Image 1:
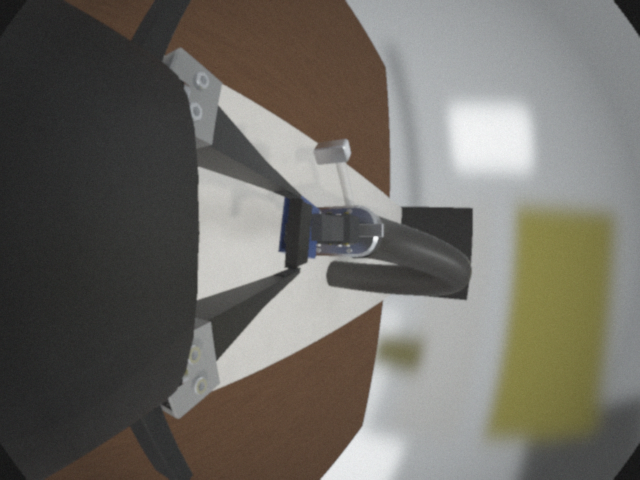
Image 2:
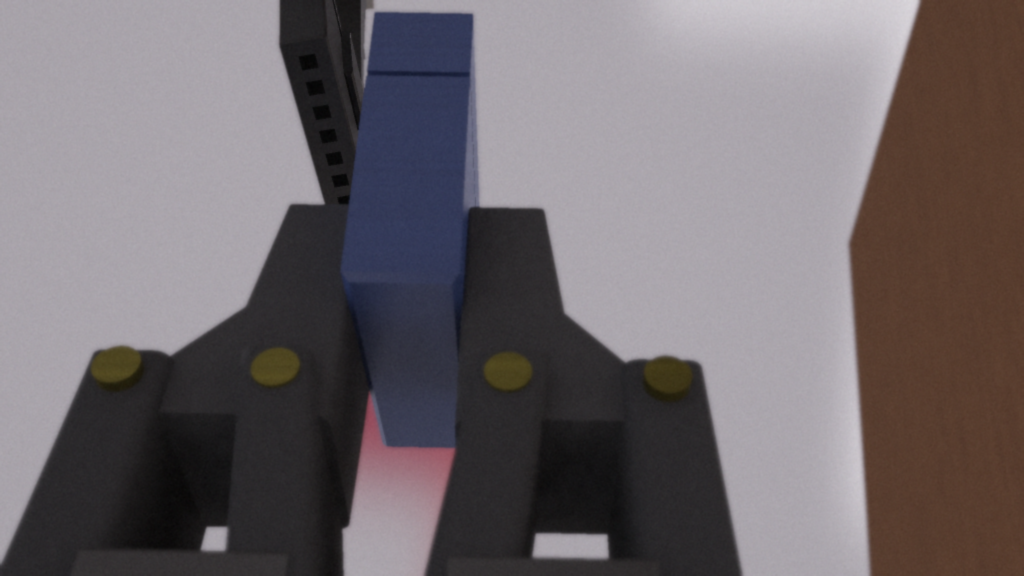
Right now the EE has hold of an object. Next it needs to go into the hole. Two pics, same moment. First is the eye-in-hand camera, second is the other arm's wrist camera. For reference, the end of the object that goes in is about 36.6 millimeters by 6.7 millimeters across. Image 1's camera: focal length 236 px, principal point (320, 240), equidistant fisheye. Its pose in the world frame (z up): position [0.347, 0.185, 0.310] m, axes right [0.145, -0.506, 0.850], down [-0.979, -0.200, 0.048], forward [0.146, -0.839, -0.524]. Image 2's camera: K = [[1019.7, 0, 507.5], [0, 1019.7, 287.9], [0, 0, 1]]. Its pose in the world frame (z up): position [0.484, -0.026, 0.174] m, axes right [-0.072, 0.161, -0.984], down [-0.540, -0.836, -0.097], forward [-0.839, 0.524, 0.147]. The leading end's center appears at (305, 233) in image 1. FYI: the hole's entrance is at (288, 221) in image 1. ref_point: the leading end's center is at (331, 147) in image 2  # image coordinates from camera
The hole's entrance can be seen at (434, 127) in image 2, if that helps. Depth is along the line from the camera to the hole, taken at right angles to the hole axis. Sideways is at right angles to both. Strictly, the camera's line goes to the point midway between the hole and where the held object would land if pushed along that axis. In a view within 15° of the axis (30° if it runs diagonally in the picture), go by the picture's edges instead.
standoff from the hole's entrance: 4.2 mm
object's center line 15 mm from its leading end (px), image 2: (328, 89)
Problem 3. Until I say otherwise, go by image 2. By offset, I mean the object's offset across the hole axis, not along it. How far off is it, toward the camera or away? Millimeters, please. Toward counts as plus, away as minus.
-12.1 mm
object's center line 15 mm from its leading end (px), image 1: (297, 233)
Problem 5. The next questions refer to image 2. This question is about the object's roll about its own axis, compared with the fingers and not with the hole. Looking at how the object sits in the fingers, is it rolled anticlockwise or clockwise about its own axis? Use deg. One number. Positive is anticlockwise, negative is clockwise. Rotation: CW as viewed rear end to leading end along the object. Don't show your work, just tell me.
-4.5
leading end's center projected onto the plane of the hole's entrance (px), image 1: (307, 235)
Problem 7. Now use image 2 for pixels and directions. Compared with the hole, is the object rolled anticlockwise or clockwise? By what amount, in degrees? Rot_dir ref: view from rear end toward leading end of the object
4.5° clockwise
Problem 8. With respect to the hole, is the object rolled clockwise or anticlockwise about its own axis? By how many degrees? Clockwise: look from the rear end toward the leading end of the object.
4.5° clockwise
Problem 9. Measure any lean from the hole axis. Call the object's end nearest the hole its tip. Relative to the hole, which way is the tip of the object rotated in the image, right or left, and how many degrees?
Right, 7.6 degrees
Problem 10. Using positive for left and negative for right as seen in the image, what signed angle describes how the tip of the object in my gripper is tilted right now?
-7.6°
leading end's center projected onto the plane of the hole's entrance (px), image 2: (328, 169)
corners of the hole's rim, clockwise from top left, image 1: (286, 196), (295, 195), (290, 248), (280, 248)
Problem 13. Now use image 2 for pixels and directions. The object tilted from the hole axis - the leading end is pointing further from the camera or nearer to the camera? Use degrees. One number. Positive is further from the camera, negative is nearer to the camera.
-13.8
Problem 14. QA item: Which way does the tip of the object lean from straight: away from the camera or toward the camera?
The tip leans 13.8° toward the camera.
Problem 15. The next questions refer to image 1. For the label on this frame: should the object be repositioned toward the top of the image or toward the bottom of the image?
Top
